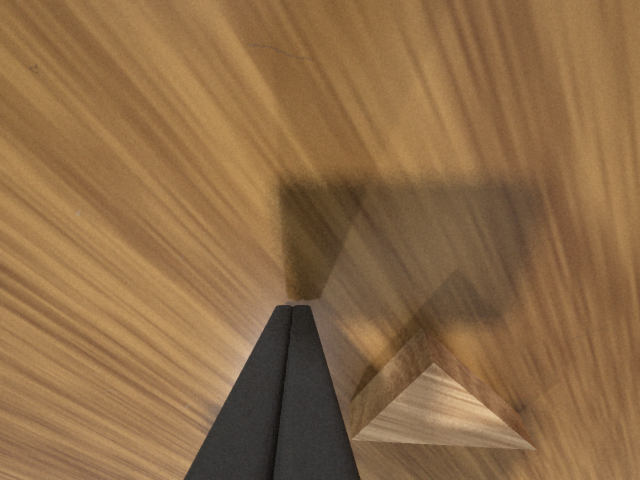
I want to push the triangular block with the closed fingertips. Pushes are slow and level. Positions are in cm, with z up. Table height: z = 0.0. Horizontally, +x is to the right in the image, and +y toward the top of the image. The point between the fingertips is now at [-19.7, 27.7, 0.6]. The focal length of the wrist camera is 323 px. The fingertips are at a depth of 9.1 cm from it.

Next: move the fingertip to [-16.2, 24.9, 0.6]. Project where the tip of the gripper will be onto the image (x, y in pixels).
[406, 384]

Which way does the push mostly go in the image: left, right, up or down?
right

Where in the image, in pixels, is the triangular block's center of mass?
[436, 402]

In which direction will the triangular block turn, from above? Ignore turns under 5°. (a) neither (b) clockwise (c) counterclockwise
a
